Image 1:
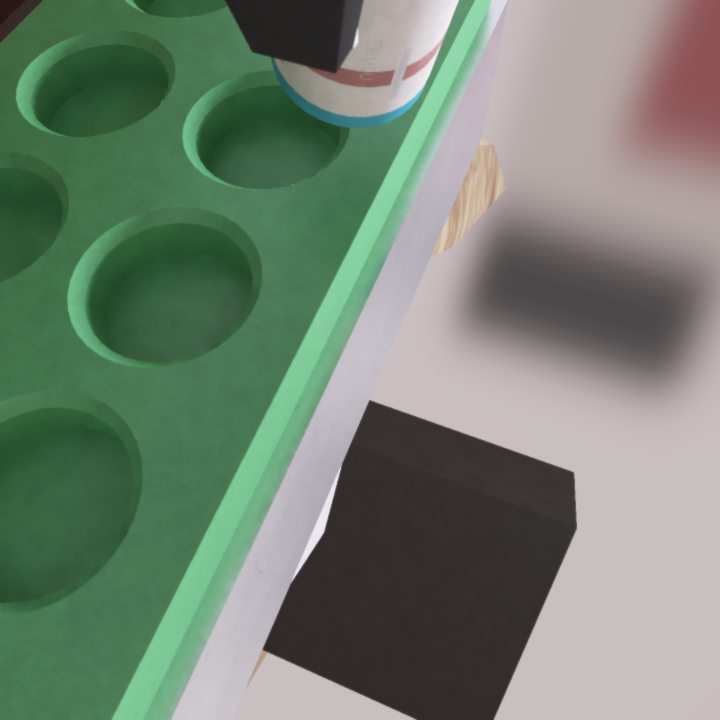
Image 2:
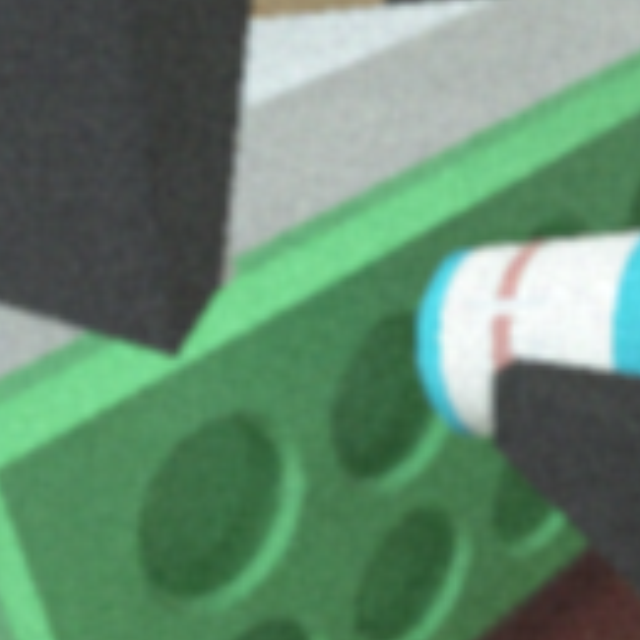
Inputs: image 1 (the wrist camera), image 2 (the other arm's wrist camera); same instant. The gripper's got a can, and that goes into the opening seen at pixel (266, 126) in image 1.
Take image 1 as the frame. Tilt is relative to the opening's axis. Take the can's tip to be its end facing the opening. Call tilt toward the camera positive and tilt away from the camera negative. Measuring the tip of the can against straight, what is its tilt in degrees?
-18°
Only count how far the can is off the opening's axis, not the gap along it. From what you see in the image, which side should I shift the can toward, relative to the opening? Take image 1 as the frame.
The left
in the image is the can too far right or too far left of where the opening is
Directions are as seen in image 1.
too far right
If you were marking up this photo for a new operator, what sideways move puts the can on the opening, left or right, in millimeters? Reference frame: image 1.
Left, 13 mm
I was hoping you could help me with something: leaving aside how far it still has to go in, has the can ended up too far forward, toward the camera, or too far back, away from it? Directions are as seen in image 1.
forward
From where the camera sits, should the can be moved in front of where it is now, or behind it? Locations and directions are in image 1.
behind
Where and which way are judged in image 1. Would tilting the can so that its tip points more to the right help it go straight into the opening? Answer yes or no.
yes
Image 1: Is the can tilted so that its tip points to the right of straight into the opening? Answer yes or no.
no
